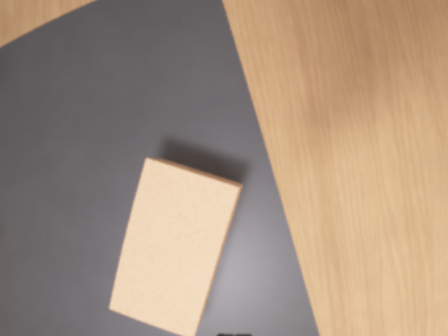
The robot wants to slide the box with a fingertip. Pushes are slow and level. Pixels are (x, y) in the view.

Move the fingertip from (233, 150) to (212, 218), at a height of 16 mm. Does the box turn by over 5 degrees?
Yes
